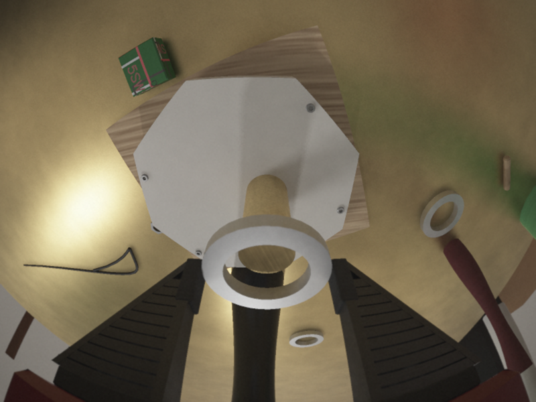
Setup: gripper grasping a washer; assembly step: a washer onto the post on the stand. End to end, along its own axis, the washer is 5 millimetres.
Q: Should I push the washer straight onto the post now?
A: Yes. It's lined up and straight, so slide it straight on.
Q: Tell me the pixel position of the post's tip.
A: (266, 255)
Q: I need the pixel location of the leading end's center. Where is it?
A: (266, 263)
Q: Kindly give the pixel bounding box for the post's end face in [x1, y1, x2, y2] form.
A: [238, 233, 295, 273]
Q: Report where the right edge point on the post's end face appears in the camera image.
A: (295, 255)
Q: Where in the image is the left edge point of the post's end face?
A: (238, 255)
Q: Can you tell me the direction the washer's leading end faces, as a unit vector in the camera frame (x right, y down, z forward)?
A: [0.00, -0.54, 0.84]
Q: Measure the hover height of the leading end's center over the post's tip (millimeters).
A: 5 mm
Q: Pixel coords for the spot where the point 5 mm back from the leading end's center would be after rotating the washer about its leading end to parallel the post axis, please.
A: (266, 275)
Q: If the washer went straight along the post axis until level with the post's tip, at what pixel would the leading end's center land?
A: (266, 251)
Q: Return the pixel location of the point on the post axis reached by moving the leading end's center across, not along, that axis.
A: (266, 267)
